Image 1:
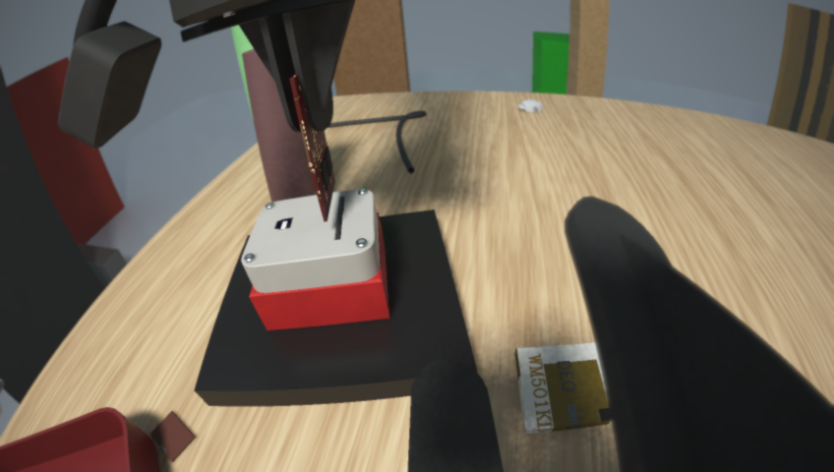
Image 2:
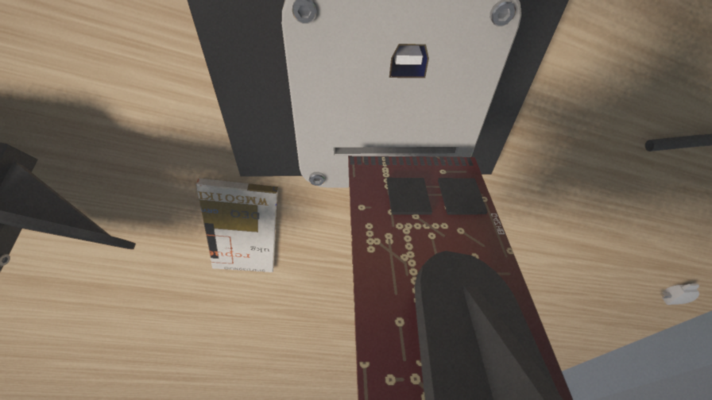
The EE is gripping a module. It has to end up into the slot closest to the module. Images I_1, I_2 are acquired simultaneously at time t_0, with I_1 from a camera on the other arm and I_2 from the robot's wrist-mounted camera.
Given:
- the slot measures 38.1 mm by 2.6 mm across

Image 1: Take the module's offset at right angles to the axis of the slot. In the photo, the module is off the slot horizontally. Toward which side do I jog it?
The right side
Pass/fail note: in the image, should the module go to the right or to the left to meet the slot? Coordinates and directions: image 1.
To the right
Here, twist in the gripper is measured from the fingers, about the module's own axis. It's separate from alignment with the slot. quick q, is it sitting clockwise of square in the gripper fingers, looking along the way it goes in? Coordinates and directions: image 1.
no
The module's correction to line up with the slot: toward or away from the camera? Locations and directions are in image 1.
Toward
